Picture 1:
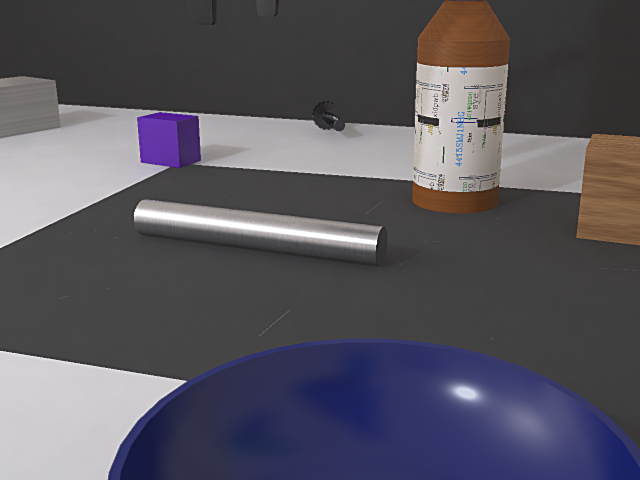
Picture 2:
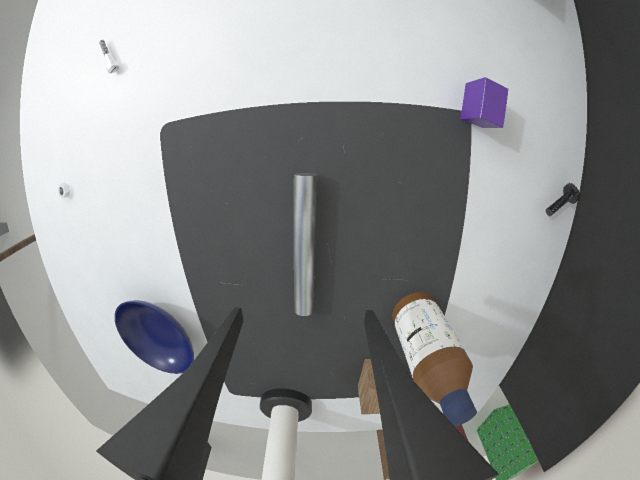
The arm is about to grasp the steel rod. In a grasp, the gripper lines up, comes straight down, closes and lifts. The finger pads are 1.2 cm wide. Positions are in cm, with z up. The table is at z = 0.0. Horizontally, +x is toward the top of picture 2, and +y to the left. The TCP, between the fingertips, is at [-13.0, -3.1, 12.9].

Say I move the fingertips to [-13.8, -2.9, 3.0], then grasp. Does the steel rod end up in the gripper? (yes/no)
no

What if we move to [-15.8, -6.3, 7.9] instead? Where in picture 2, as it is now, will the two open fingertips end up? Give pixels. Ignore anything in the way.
[300, 304] and [390, 303]

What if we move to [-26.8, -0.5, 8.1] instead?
[252, 382] and [321, 385]

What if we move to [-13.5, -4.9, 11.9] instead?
[274, 311] and [388, 311]

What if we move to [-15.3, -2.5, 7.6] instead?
[255, 296] and [345, 298]

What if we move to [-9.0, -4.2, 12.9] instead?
[251, 255] and [391, 256]

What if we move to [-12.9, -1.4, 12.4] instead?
[219, 306] and [335, 310]

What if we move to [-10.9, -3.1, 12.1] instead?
[240, 278] and [365, 279]

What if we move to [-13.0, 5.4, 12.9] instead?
[136, 303] and [227, 313]
